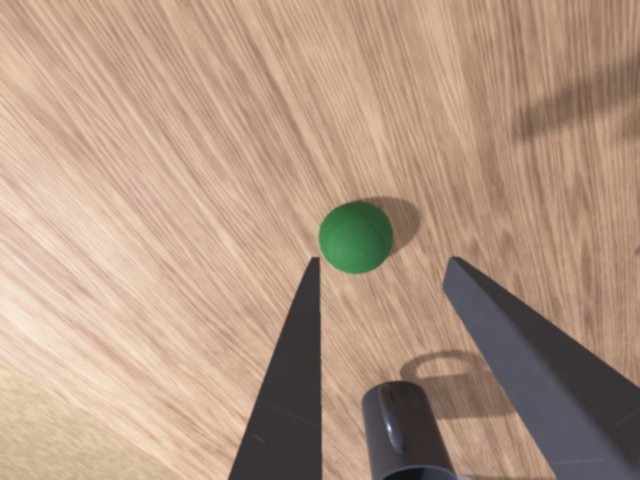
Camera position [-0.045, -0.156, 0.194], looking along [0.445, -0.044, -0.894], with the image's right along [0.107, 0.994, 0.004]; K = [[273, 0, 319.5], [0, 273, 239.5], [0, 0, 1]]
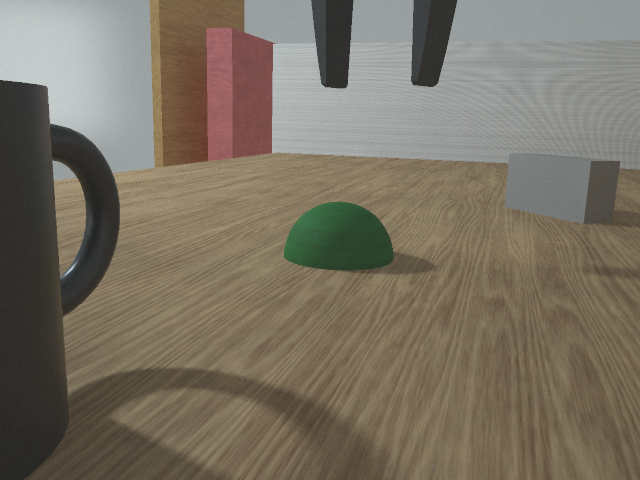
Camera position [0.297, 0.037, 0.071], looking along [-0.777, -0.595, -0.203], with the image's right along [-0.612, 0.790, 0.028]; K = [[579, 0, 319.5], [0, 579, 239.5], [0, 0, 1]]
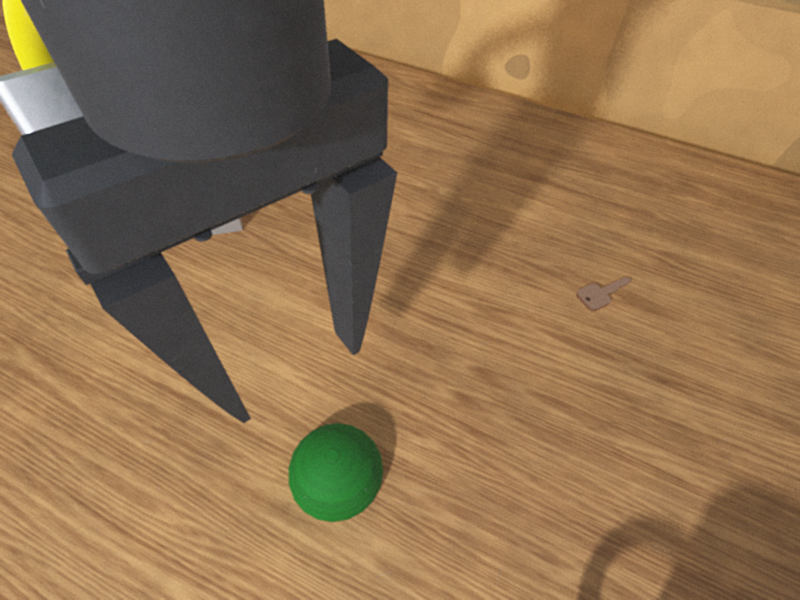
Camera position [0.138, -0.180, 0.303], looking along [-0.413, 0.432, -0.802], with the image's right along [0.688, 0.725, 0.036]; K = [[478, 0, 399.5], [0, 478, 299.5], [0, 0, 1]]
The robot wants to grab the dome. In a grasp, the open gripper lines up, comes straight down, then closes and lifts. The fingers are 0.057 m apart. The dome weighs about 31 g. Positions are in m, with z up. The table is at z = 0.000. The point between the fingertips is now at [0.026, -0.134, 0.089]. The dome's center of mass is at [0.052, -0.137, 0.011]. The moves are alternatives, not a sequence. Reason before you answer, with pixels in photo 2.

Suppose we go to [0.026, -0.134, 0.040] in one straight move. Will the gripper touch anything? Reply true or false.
Path of the gripper's tip: [376, 87] to [372, 179]
Height above the table: 0.089 m to 0.040 m
Nothing is in the way.
Answer: false

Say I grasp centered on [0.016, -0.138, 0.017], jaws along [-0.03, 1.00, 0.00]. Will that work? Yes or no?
Open fingertips: [333, 211] and [419, 222]
Their height above the table: 0.017 m
Way in: clear.
Between the pads: nothing. They close 0.003 m to the side of it.
Answer: No
